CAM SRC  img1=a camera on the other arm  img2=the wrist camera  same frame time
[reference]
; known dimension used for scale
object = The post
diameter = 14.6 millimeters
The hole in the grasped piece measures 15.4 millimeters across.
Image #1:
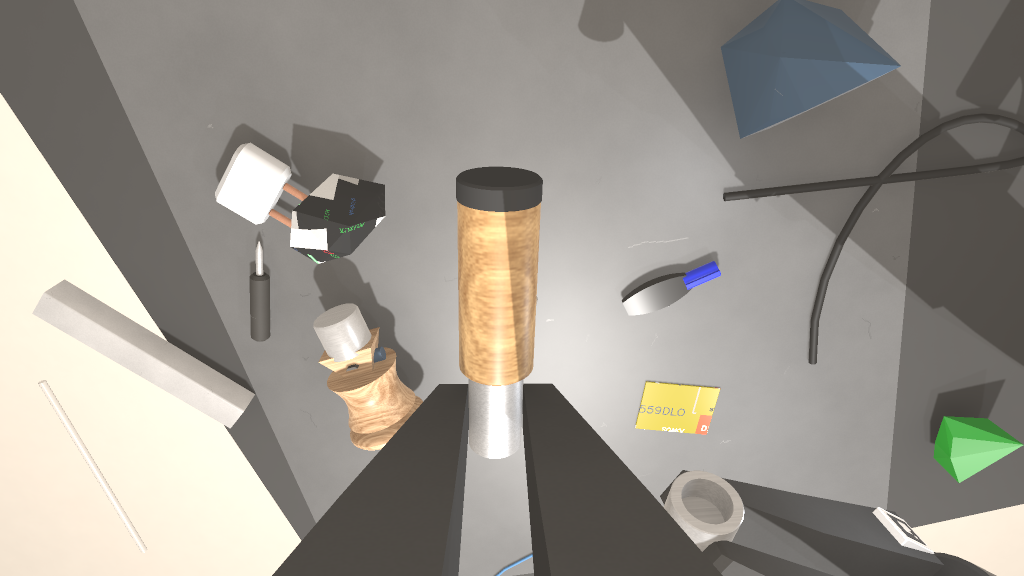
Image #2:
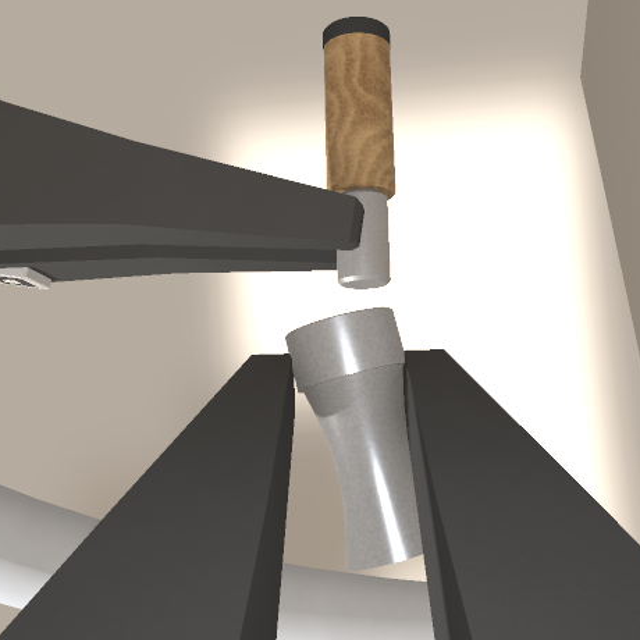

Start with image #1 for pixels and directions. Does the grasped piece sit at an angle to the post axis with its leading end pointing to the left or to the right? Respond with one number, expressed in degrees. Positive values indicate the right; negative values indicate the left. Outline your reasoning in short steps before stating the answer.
Leading end at [707, 500]
20 mm back along its center line: [690, 537]
If it were straight, that would be at [697, 549]
The difference has a component of 6.0 px to the left
At about 3.32 px/mm, that's 6.0 / 3.32 = 1.8 mm
Its tail end leans asin(1.8 / 20) = 5° that way, so its leading end points to the right
=> 5

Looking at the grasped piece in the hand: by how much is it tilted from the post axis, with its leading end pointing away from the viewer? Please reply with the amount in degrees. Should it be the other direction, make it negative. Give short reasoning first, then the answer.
Leading end at [707, 500]
20 mm back along its center line: [690, 537]
If it were straight, that would be at [697, 549]
The difference has a component of 10.1 px away from the viewer
At about 2.46 px/mm, that's 10.1 / 2.46 = 4.1 mm
Its tail end leans asin(4.1 / 20) = 12° that way, so its leading end points toward the viewer
=> -12

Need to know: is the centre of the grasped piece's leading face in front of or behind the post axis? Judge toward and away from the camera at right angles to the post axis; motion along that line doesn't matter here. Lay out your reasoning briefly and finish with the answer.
Image #1: leading end at [707, 500], post at [494, 444]
Image #2: leading end at [339, 323], post at [364, 284]
Let g be the gap along the axis, d the offset away from image #1's camera, and s the offset to the right in image #1
s ≈ 61.9 mm
In image #1 it looks 15.7 mm out along the axis: 0.78 g - 0.61 d + 0.14 s = 15.7
In image #2 it looks -5.1 mm across the axis (right is positive): 0.95 d - 0.31 s = -5.1
Solving: g = 20.6 mm, d = 14.8 mm
=> Behind

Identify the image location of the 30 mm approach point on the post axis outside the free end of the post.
[493, 524]

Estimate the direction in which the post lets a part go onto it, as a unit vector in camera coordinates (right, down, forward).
[0.03, -0.91, -0.42]

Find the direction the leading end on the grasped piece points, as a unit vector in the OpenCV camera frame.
[0.07, -0.79, -0.61]

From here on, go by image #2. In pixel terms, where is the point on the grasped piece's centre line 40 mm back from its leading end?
[392, 531]

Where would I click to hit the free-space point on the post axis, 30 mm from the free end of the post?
[367, 395]

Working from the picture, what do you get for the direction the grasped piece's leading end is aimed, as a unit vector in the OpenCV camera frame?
[-0.25, -0.94, 0.23]

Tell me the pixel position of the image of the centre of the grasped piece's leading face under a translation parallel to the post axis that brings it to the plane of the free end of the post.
[336, 220]

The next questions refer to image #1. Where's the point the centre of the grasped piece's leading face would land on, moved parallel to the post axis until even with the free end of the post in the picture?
[718, 444]
